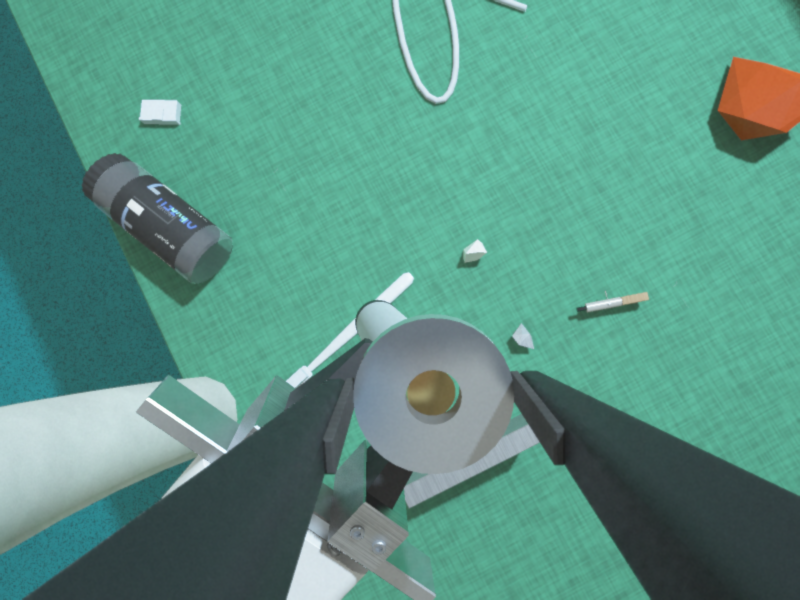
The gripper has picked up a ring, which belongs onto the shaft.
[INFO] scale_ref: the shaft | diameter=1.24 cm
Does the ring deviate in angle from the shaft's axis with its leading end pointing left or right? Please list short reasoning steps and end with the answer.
Leading end at [432, 389]
10 mm back along its center line: [434, 403]
If it were straight, that would be at [442, 402]
The difference has a component of 7.5 px left
At about 4.43 px/mm, that's 7.5 / 4.43 = 1.7 mm
Its rear end leans asin(1.7 / 10) = 10° that way, so its leading end points right
Answer: Right
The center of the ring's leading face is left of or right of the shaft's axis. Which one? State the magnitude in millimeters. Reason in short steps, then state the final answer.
Leading end at [432, 389], shaft at [431, 393]
Gap along the axis ≈ 6.2 mm
Pushed straight on, it lands at [426, 382]
Its miss has a component of 4.9 px left
Scale that way ≈ 3.91 px/mm
Offset = 4.9 / 3.91 = 1.3 mm
Answer: 1.3 mm left
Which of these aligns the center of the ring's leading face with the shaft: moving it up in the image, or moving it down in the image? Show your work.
Leading end at [432, 389], shaft at [431, 393]
Gap along the axis ≈ 6.2 mm
Pushed straight on, it lands at [426, 382]
Its miss has a component of 10.6 px up in the image
Scale that way ≈ 3.89 px/mm
Offset = 10.6 / 3.89 = 2.7 mm
Answer: Down
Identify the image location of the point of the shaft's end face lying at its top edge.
[431, 369]
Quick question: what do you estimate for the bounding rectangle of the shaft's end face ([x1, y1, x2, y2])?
[407, 369, 455, 417]
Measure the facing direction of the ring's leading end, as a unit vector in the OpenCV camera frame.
[0.01, -0.12, 0.99]
